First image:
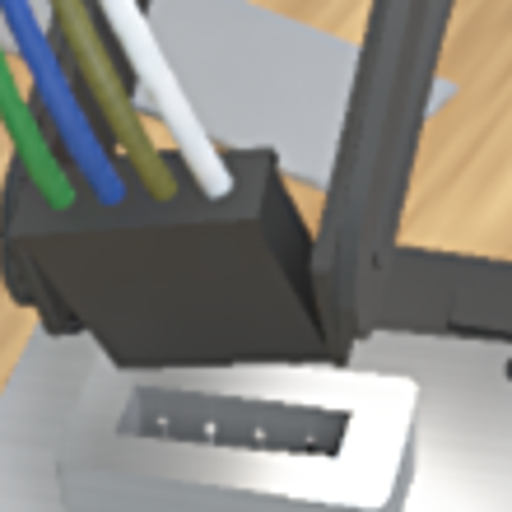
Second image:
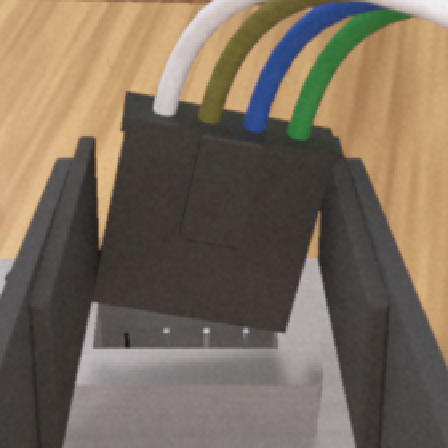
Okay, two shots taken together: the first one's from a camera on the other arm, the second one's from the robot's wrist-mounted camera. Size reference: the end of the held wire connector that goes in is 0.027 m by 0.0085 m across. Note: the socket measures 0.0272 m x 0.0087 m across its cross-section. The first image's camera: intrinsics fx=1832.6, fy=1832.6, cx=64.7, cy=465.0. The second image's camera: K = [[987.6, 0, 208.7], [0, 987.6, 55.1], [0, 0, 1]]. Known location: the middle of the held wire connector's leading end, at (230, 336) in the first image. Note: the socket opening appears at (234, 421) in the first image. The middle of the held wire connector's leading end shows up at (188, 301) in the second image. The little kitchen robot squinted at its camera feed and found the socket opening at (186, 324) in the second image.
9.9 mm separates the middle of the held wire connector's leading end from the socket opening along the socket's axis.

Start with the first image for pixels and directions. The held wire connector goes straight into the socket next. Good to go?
No. Swing the held wire connector's back end 17 degrees right and 13 degrees to the far side, pivoting on its leading end. Move the held wire connector 1 mm left and 4 mm to the near side. Then push it straight in.

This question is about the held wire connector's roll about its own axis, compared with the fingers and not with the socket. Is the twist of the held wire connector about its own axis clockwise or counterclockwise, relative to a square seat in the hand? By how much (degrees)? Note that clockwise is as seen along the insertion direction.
counterclockwise, 2 degrees

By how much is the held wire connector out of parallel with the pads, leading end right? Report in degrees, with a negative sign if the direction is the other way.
12

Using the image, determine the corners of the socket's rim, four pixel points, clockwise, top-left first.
(134, 384), (356, 409), (340, 461), (114, 433)

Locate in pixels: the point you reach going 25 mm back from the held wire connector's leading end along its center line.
(148, 209)

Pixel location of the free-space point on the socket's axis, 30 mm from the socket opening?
(212, 218)

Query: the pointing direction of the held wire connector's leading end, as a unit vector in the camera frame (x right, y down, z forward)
[0.42, 0.48, 0.77]

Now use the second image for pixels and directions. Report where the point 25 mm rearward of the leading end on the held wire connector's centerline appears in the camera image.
(226, 142)

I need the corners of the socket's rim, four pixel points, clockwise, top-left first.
(97, 301), (275, 301), (278, 348), (92, 348)

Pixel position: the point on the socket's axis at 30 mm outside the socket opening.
(182, 178)

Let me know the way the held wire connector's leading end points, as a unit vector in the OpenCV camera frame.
[-0.21, 0.92, 0.32]

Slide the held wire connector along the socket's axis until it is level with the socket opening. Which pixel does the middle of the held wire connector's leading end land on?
(189, 345)

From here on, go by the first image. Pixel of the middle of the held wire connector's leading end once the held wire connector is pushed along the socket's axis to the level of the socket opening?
(237, 399)
